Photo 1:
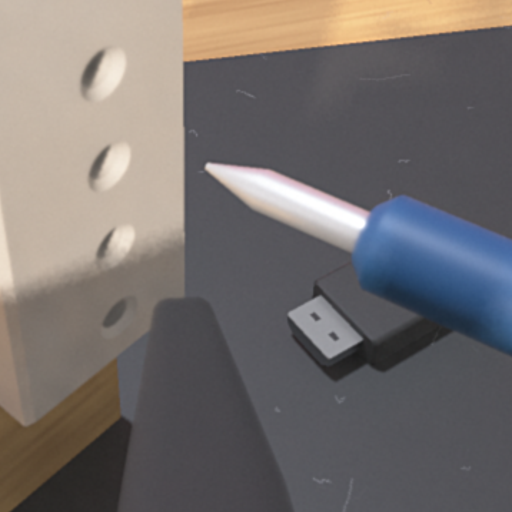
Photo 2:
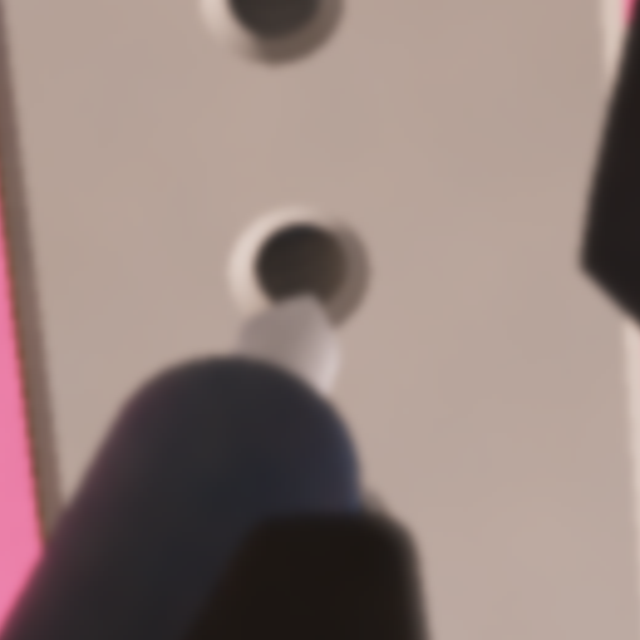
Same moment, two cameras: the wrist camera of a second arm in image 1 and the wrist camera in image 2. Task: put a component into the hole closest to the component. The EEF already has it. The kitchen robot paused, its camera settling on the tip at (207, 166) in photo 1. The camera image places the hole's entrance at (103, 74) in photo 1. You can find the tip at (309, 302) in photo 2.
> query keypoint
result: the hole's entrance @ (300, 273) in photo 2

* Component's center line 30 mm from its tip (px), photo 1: (451, 272)
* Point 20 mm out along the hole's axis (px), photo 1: (229, 154)
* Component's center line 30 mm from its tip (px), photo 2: (199, 548)
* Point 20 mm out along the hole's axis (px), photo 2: (321, 402)
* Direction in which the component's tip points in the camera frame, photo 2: [-0.03, -0.31, 0.95]
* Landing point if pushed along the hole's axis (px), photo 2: (293, 202)
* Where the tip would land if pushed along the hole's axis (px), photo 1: (105, 99)
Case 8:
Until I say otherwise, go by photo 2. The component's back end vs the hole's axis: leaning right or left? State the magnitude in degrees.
Left, 11°
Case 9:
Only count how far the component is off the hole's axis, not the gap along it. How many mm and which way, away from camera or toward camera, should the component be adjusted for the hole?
4 mm away from the camera.
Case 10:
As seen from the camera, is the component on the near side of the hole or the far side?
near
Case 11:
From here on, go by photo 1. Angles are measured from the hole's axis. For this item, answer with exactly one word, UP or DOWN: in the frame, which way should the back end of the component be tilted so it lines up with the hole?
DOWN
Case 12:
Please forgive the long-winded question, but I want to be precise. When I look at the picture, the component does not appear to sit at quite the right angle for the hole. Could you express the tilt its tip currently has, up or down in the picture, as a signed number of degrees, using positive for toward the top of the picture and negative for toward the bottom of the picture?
-9°
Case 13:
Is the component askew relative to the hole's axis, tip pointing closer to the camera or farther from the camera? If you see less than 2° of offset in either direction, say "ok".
Closer
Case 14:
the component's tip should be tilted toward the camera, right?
no
